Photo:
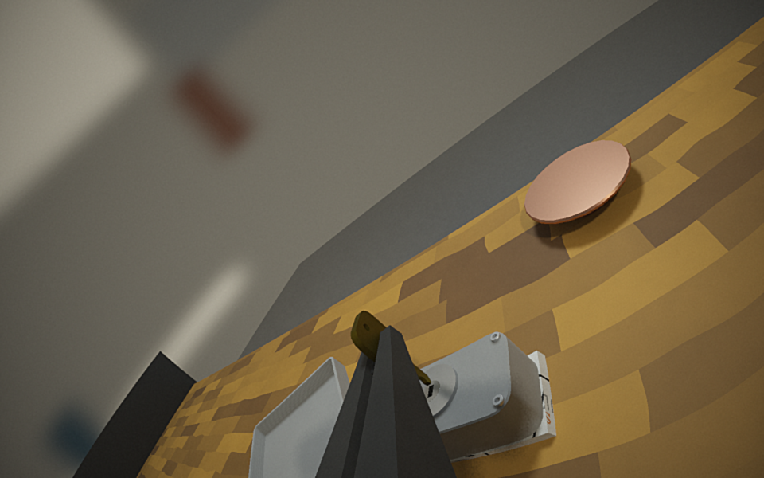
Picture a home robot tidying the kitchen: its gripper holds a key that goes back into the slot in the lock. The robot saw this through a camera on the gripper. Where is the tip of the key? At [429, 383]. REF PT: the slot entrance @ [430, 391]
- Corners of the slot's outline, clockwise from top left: [429, 386], [433, 384], [432, 395], [427, 397]
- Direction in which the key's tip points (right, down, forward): [0.71, 0.69, 0.15]
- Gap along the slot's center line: 1.6 mm
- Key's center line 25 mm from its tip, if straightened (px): [393, 358]
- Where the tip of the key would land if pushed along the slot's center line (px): [431, 385]

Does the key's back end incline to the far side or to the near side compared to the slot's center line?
Far side

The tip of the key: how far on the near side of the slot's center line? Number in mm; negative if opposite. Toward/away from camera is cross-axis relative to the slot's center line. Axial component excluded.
-2.3

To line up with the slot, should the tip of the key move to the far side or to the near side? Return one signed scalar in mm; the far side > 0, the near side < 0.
-2.3

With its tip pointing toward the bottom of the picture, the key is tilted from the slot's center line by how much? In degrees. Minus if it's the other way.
4

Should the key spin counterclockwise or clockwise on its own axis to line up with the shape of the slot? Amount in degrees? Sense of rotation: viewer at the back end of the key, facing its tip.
Unclear from this view: probably between 35° clockwise and 3° clockwise. I'd look again from closer, or from another side.
